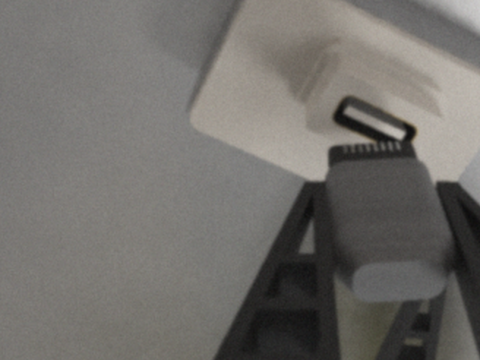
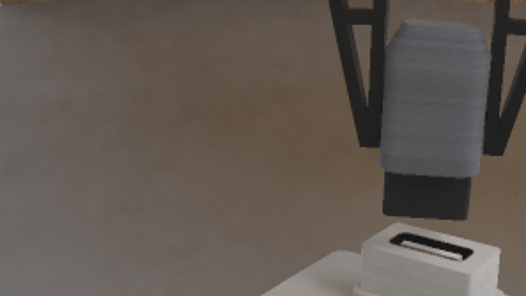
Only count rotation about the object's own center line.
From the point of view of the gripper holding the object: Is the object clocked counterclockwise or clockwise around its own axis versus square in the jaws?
counterclockwise
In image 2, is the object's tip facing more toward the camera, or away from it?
away
